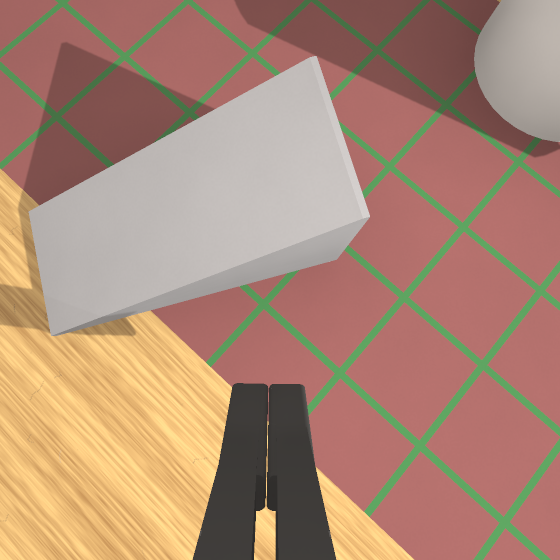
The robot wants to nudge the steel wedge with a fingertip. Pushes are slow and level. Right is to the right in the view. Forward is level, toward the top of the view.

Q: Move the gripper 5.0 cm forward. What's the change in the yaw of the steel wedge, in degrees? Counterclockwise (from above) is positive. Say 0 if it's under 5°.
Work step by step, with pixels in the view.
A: The push goes from (268, 398) to (268, 228).
In the view, it goes mostly up.
The center of mass is at (219, 211). Projected to the push's height, it's at (213, 194).
The push's line passes right of the center of mass.
Pushing up, right of the center of mass, turns it counterclockwise.
Answer: 11

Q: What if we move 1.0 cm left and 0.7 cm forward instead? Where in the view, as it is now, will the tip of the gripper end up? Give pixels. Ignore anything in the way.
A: (234, 374)

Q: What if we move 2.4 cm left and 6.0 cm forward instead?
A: (190, 196)

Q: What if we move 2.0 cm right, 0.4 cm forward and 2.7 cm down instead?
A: (323, 375)
